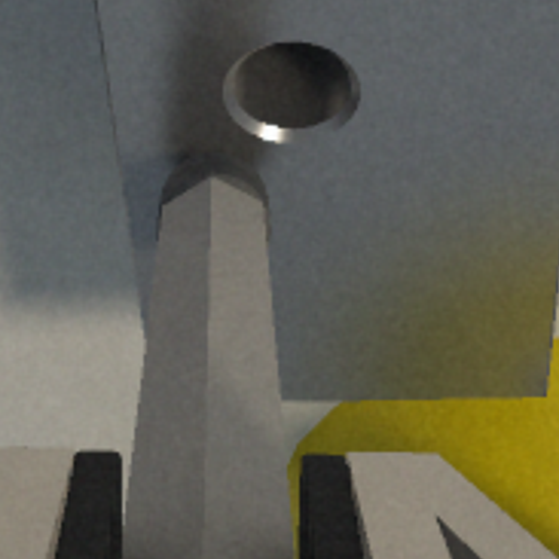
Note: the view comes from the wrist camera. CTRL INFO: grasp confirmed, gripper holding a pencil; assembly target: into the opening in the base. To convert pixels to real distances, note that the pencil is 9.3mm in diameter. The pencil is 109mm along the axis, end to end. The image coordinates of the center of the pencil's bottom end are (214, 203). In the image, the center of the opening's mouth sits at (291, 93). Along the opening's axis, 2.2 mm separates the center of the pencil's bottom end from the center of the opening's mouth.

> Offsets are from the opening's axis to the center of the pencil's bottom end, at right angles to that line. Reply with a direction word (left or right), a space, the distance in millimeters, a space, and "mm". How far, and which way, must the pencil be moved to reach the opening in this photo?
right 6 mm
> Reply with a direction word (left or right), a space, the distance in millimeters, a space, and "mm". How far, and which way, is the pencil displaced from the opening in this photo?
left 6 mm
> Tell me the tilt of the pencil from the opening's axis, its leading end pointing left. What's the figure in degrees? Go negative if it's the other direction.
1
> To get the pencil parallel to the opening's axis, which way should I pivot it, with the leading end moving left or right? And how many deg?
1° right
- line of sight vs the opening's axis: 44°
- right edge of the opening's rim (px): (351, 94)
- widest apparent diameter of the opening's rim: 118 px
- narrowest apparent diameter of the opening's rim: 86 px
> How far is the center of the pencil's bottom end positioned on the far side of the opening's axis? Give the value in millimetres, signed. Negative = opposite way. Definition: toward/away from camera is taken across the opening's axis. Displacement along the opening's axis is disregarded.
11
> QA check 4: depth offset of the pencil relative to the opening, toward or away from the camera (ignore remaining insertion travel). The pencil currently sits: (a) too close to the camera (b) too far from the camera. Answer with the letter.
b
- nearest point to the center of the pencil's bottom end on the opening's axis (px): (291, 112)
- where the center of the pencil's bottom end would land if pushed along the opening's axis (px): (215, 184)
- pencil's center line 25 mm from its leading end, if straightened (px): (206, 438)
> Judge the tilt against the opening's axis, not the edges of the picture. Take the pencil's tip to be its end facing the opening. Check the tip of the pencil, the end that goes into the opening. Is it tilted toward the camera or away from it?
Away from it
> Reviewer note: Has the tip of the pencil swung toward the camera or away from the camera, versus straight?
The tip has swung 35° away from the camera.
